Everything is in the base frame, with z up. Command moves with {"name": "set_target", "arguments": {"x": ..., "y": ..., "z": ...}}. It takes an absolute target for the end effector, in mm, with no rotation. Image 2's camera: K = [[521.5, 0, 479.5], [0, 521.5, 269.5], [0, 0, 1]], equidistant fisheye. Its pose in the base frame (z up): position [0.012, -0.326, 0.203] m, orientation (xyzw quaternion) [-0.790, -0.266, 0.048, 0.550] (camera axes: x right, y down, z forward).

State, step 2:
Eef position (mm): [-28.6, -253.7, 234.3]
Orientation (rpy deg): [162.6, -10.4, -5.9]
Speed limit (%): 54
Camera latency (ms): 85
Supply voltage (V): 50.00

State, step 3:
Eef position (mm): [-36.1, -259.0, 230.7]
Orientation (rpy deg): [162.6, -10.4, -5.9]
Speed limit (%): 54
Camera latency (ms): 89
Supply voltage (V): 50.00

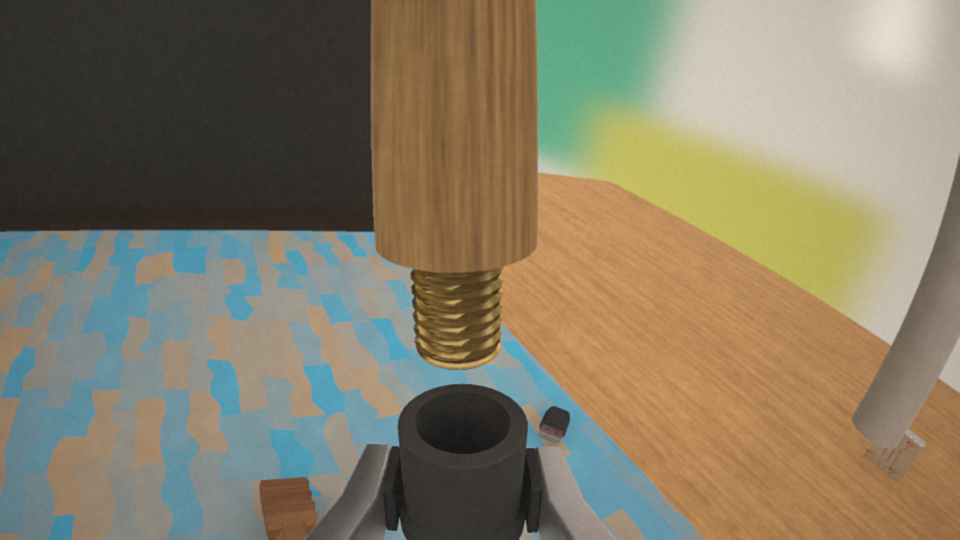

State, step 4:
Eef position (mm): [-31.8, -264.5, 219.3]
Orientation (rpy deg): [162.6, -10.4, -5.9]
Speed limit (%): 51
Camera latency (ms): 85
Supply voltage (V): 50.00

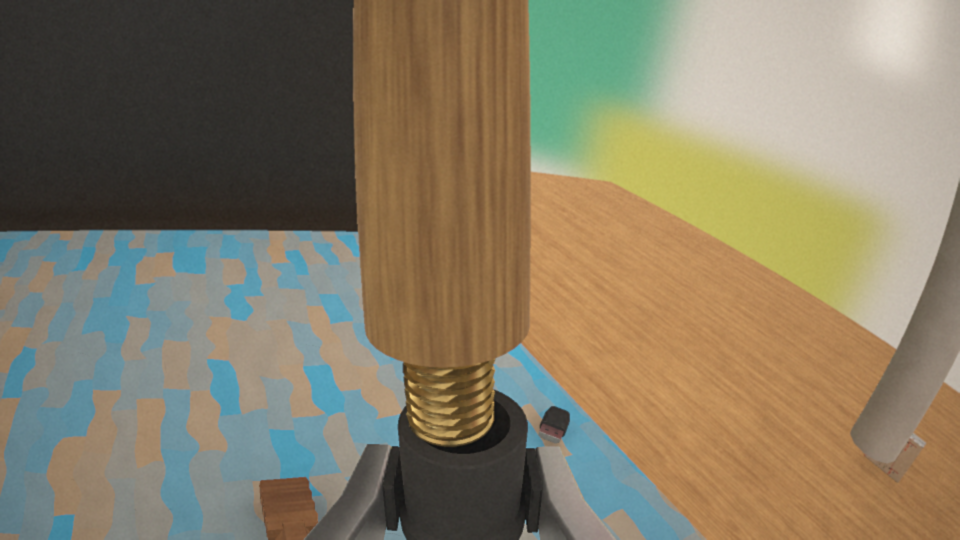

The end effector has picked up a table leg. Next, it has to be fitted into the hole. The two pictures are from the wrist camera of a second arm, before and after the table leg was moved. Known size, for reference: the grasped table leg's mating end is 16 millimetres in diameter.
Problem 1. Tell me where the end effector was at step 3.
[-36.1, -259.0, 230.7]
